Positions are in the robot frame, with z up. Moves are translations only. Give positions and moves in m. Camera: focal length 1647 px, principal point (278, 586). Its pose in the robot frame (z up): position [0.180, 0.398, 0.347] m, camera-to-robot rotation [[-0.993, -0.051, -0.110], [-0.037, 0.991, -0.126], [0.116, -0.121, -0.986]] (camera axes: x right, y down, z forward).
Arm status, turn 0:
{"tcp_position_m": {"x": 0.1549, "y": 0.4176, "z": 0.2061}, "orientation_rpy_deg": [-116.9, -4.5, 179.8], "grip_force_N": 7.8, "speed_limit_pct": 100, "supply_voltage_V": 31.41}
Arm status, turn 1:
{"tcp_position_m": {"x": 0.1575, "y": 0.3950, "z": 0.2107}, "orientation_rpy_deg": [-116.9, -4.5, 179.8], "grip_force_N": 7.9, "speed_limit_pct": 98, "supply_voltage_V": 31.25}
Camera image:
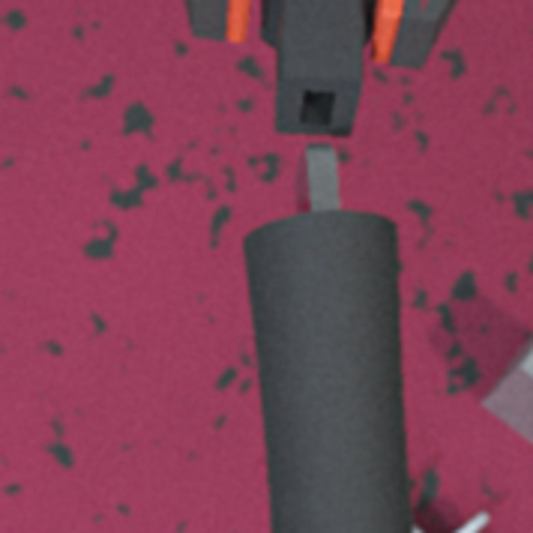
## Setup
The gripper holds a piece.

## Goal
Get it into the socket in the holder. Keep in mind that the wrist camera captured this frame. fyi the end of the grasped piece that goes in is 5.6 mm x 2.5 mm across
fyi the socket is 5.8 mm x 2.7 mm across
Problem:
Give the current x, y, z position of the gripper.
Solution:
{"x": 0.1575, "y": 0.3950, "z": 0.2107}
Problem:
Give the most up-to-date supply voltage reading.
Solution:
31.25 V
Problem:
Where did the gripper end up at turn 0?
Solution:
{"x": 0.1549, "y": 0.4176, "z": 0.2061}
